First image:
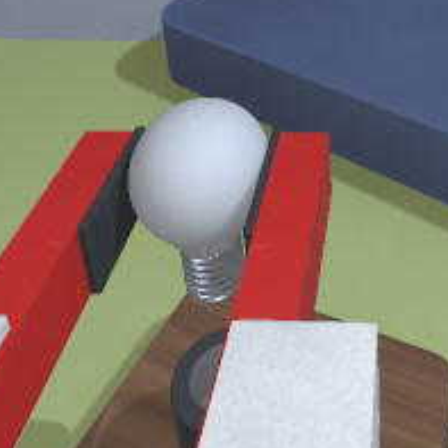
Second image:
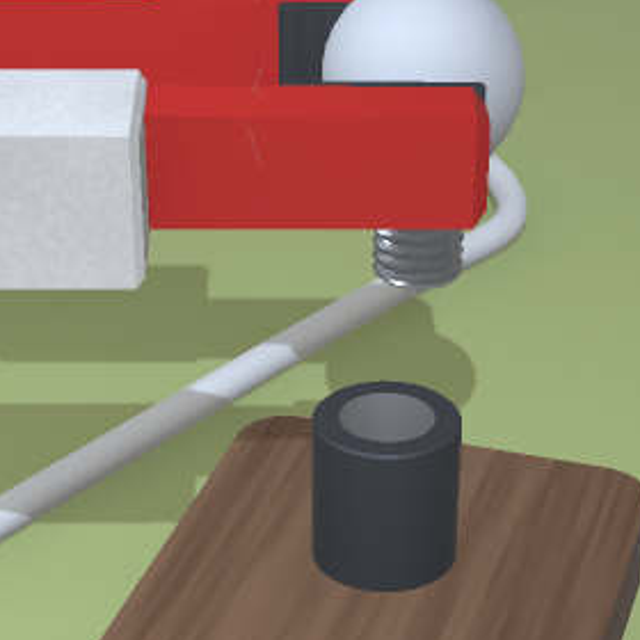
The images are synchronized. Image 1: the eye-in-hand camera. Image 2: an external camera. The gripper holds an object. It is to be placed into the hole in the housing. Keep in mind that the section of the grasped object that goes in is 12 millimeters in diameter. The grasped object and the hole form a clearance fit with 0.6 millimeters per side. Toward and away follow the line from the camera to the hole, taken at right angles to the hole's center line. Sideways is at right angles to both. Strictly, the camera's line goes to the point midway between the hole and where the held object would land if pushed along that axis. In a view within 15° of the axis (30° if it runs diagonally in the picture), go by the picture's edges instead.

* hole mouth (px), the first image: (222, 374)
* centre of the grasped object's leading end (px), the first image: (216, 277)
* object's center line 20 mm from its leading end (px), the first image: (205, 198)
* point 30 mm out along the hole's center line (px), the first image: (207, 264)
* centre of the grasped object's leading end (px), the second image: (417, 271)
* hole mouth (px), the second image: (387, 417)
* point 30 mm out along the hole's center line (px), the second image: (391, 218)
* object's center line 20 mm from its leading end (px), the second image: (421, 129)
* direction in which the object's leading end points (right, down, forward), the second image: [-0.03, 0.83, 0.55]
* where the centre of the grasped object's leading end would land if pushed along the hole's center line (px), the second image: (412, 416)
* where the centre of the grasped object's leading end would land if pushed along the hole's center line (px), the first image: (226, 356)
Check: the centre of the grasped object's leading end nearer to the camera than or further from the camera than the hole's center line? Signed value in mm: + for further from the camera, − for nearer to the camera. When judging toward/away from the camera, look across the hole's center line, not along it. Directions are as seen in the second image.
0.3
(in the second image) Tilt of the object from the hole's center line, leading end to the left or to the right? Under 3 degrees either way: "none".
none
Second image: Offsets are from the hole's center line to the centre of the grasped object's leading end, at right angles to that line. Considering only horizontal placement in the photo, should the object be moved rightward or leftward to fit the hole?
It should be moved leftward.
